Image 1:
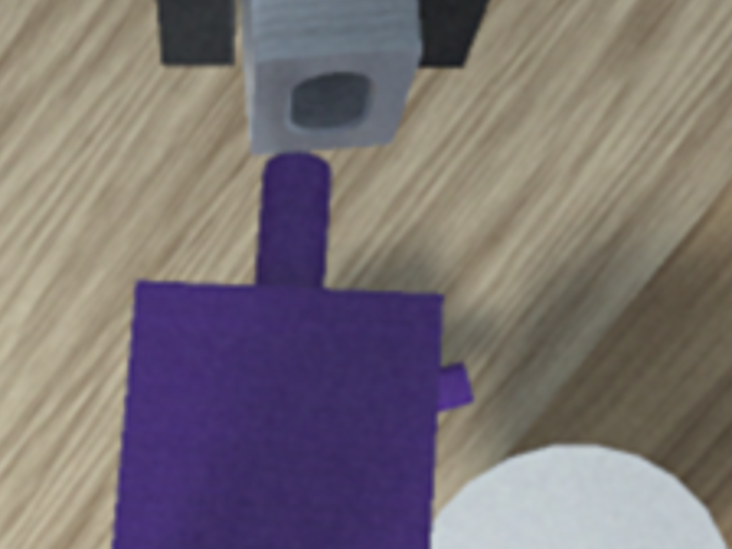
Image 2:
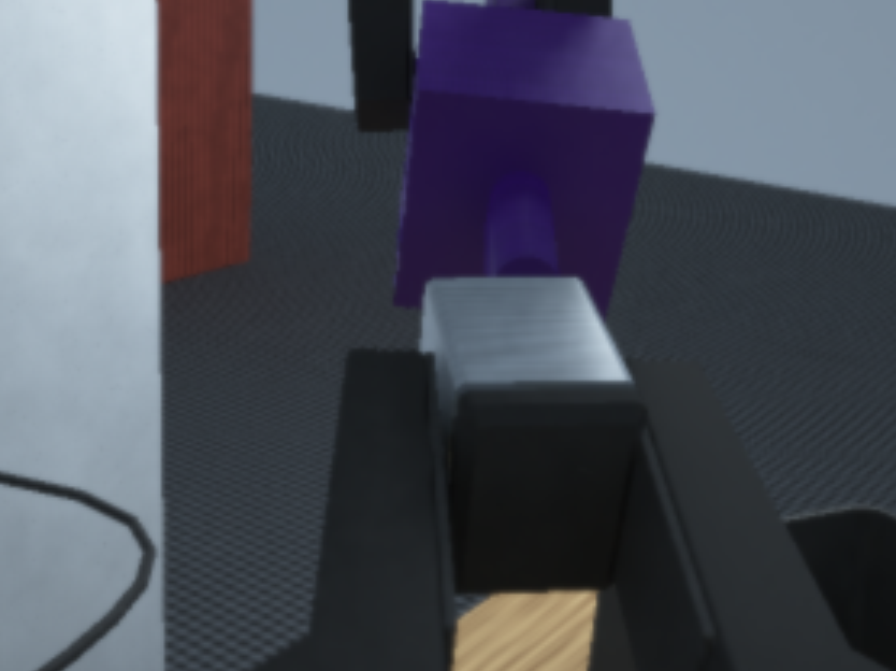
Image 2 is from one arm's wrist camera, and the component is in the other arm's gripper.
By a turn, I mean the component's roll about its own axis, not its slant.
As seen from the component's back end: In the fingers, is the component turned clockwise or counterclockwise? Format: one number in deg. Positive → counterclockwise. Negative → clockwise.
6
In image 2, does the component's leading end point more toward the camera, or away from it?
toward
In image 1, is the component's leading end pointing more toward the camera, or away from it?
away
